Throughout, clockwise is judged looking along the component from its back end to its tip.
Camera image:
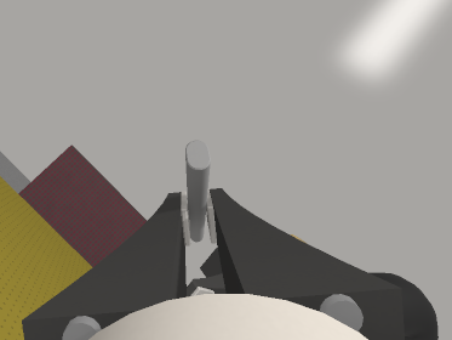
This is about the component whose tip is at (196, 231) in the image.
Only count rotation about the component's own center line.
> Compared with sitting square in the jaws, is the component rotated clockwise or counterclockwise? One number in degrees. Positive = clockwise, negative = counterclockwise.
-3
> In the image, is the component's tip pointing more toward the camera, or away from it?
away
